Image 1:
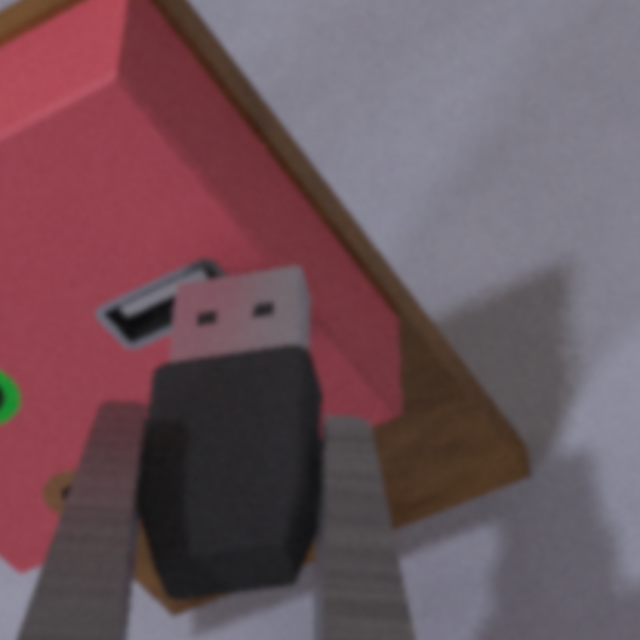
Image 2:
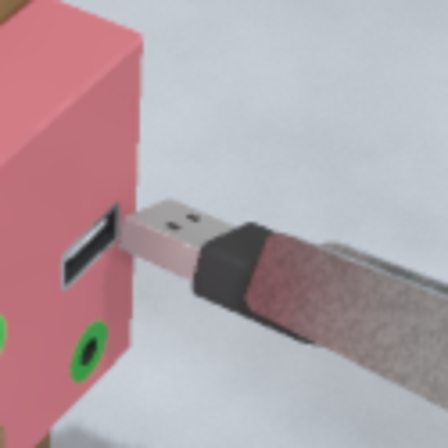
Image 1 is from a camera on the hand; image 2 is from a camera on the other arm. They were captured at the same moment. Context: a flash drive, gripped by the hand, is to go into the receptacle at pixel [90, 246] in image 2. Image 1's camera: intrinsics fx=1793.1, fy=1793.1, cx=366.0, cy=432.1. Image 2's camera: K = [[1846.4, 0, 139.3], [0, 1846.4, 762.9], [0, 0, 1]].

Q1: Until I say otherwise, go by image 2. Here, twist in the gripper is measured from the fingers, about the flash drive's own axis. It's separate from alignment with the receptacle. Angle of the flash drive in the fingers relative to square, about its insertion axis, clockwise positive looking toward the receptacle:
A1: -17°
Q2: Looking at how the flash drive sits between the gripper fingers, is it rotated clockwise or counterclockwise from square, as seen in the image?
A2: Counterclockwise
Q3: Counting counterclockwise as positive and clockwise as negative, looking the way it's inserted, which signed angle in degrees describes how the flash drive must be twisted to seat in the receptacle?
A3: 19°
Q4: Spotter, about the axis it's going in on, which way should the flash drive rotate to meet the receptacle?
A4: Counterclockwise
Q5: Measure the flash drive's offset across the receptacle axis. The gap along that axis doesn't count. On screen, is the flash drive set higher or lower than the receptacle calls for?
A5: higher
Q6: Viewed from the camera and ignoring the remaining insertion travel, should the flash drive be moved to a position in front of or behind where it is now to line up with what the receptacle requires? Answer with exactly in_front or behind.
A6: in_front
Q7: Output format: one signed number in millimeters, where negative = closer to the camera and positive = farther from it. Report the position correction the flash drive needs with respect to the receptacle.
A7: -6.6
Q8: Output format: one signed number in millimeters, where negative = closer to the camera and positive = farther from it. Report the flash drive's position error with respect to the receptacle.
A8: 6.6
